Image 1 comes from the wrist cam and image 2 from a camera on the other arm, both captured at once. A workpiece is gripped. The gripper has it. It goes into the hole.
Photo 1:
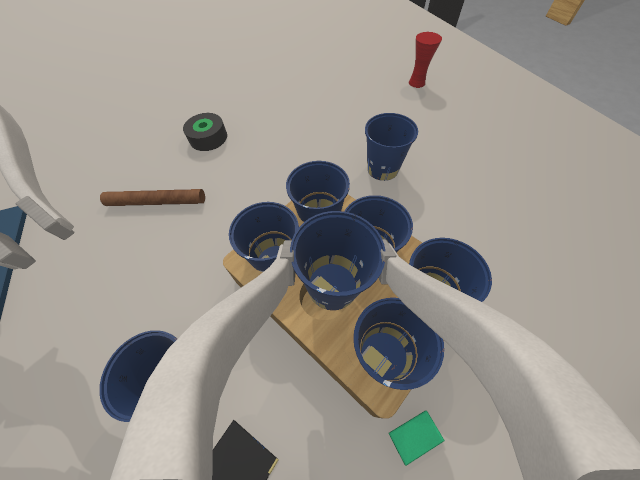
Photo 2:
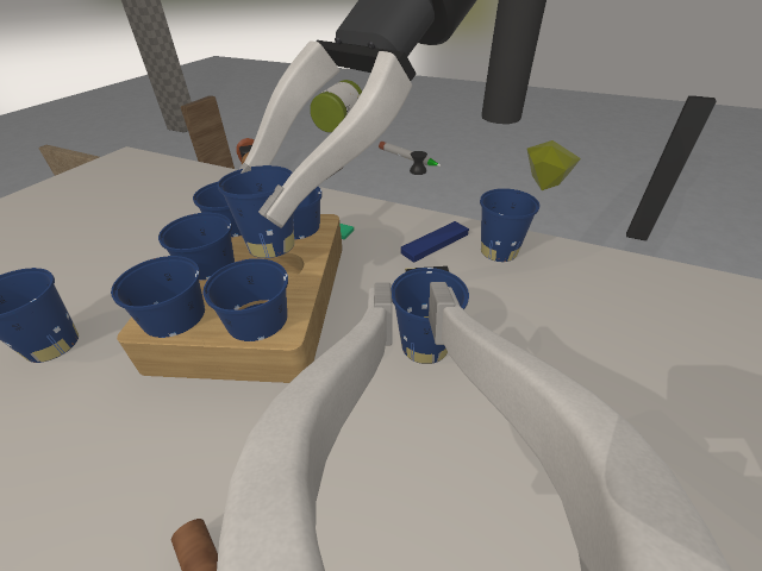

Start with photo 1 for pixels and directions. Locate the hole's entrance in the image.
[324, 295]

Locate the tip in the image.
[332, 285]

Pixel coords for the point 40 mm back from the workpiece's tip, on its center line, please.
[336, 256]

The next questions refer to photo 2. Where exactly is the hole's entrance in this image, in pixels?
[280, 266]

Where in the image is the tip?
[271, 245]

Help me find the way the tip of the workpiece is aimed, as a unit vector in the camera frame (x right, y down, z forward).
[0.02, 0.79, 0.61]

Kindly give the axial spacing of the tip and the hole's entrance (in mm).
15 mm

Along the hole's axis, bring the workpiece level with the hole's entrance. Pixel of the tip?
[275, 263]

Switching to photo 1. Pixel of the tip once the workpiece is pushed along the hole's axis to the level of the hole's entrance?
[332, 294]

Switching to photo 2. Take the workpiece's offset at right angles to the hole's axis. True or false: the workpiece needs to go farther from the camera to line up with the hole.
False

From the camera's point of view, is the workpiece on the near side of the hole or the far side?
The far side.

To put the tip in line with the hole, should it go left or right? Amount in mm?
right, 2 mm

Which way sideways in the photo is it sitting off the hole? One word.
left

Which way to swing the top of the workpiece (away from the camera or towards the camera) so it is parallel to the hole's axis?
towards

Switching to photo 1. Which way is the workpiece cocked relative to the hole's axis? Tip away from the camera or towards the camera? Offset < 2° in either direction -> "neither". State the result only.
neither
